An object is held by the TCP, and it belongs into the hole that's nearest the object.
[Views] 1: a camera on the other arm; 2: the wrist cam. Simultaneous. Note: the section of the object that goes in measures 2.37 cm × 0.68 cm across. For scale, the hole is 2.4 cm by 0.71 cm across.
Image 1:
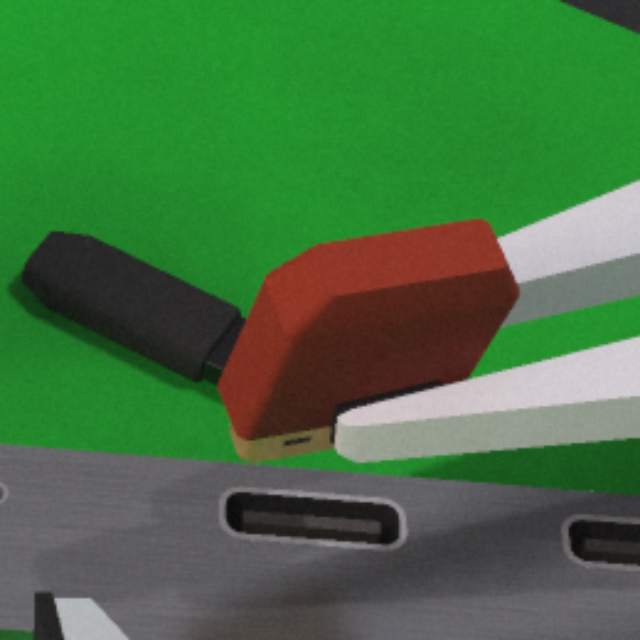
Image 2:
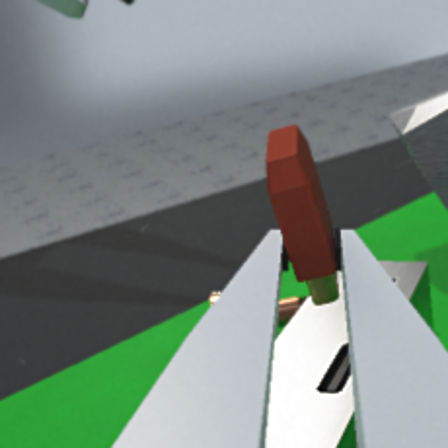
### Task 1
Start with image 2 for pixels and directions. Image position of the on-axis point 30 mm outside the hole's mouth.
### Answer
(326, 261)

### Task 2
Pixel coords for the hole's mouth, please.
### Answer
(341, 367)

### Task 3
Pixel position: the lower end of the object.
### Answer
(325, 280)

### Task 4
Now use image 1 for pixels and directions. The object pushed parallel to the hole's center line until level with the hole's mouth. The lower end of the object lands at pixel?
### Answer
(287, 531)

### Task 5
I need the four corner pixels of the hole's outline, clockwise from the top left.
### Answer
(225, 490), (398, 504), (400, 546), (225, 532)

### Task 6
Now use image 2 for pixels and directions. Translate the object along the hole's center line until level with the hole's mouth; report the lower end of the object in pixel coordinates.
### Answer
(336, 359)

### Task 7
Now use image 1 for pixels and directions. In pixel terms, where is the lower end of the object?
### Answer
(317, 428)

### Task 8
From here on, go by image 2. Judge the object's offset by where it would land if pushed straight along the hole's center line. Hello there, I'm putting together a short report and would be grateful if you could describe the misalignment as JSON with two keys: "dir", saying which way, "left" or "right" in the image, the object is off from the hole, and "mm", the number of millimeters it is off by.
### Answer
{"dir": "left", "mm": 1.1}

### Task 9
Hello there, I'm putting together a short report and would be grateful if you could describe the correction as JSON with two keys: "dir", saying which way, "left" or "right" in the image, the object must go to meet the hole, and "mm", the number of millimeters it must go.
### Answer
{"dir": "right", "mm": 1.1}

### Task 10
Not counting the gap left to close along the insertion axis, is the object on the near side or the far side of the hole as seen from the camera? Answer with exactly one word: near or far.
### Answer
far

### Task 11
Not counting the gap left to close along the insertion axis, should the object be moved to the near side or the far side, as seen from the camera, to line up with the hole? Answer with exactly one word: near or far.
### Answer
near

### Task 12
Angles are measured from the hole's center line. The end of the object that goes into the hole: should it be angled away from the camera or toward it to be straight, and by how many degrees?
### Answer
Toward the camera, 3°

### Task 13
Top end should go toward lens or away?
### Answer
away

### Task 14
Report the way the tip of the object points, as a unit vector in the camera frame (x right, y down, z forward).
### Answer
[0.27, 0.88, 0.40]

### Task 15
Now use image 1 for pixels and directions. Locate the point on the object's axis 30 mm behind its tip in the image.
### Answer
(387, 296)

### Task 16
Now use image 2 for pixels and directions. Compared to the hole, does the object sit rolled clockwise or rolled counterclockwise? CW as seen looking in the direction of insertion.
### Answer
counterclockwise

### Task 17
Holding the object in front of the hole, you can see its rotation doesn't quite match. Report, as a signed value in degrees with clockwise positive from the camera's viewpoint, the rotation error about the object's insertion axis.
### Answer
-20 degrees

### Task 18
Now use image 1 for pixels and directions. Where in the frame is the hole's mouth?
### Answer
(312, 518)

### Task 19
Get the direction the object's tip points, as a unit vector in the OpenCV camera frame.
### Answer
[-0.10, 0.47, 0.88]

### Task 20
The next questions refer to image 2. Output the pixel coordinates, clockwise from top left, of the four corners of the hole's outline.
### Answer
(343, 342), (368, 343), (340, 395), (313, 392)

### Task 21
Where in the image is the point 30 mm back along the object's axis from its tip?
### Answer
(291, 173)

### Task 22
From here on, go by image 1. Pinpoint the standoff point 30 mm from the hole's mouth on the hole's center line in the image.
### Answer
(354, 379)

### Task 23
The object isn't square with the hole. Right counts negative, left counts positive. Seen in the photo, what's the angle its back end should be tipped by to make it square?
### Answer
7°
